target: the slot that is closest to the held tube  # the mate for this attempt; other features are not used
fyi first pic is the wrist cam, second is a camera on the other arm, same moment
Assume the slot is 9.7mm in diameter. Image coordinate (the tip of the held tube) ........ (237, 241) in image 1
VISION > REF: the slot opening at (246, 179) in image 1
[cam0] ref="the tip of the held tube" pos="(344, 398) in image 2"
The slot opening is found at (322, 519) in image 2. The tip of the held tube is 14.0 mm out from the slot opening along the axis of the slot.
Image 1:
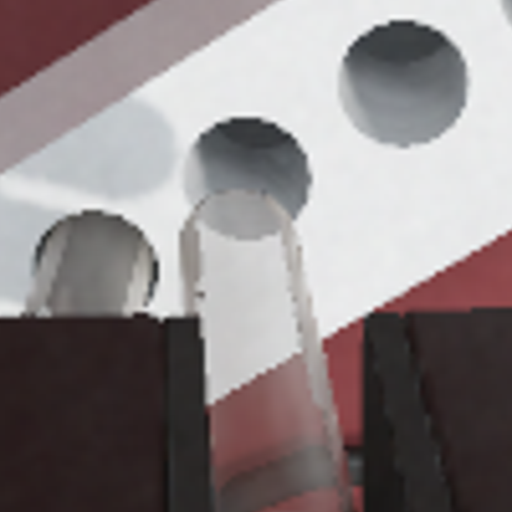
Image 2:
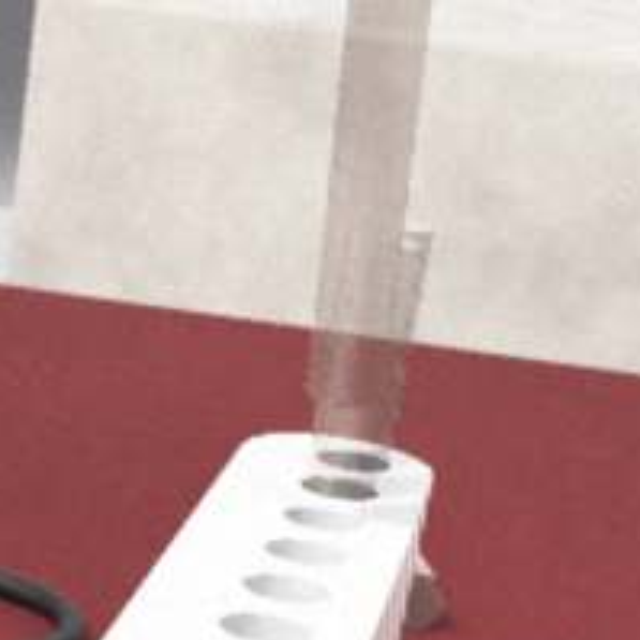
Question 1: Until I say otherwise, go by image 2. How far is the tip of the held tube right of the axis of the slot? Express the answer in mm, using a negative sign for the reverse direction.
-0.1
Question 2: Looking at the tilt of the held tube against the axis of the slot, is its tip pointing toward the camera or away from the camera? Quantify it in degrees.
4.3° away
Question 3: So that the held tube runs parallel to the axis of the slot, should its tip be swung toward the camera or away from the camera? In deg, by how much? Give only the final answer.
4.3° toward
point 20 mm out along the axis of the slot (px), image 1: (232, 268)
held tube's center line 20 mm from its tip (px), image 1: (253, 348)
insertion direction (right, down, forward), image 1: [0.09, -0.34, 0.94]
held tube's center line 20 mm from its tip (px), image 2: (365, 215)
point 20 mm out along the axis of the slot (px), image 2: (355, 344)
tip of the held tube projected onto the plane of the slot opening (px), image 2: (321, 518)
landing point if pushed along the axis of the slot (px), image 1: (247, 180)
